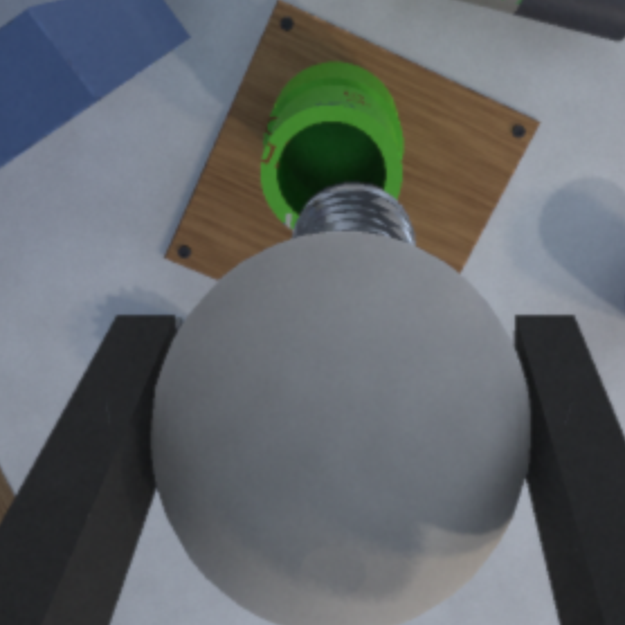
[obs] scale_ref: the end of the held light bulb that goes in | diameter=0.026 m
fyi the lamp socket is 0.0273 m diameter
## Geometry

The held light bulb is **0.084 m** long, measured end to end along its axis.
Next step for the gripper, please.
Swing the held light bulb's back end 6° nearer to the camera, pivoting on its leading end. Move the held light bulb 5.5 mm to the left and 3.9 mm nearer to the camera. Then slide it straight in.

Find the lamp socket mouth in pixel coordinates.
(331, 174)

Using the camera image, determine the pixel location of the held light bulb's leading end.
(354, 236)

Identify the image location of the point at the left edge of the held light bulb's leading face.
(298, 234)

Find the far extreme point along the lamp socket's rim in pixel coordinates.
(330, 226)

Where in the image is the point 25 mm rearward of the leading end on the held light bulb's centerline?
(350, 298)

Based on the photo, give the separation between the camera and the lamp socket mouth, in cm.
20.3 cm

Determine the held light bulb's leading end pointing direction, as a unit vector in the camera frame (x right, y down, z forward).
[0.00, -0.33, 0.94]

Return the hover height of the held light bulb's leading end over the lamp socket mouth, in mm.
32.1

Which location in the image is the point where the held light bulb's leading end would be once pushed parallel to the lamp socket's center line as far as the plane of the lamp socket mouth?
(353, 189)

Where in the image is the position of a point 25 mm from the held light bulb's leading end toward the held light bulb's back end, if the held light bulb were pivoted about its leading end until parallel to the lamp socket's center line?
(355, 286)
